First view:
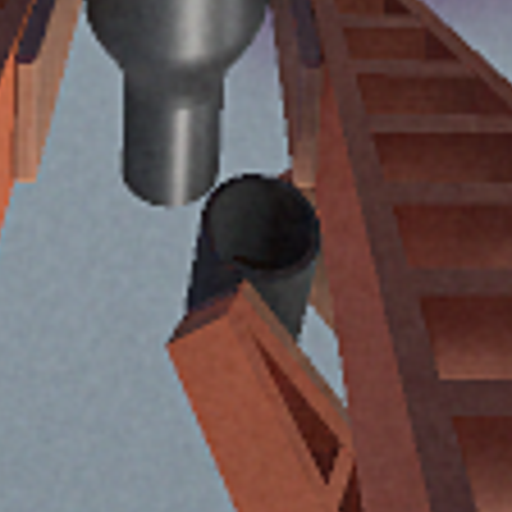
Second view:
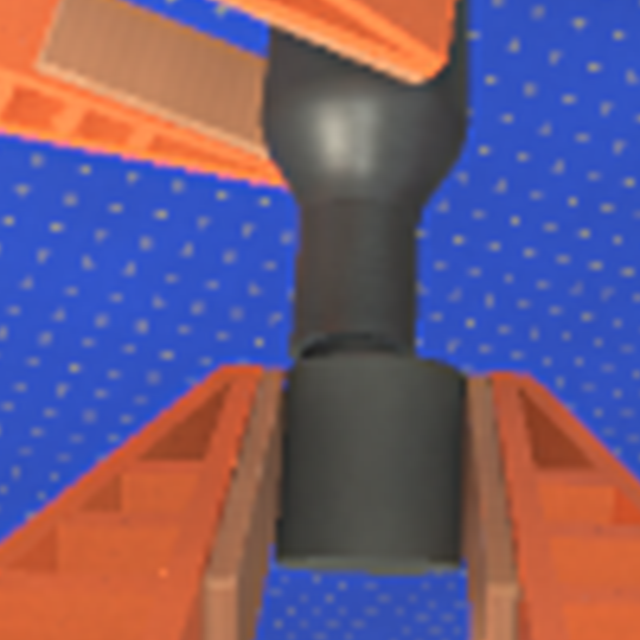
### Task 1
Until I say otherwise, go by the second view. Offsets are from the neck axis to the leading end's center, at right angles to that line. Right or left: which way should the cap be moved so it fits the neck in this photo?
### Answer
left
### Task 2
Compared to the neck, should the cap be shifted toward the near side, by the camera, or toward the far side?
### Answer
Toward the far side, 13 mm.
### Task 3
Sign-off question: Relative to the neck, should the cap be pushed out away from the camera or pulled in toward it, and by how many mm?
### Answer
Out away from the camera, 13 mm
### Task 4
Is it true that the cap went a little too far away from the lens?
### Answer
No
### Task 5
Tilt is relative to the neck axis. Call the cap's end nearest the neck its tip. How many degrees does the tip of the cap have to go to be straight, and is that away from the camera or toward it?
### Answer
6.5°, away from the camera
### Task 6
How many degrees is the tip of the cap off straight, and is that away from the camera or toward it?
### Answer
6.5°, toward the camera
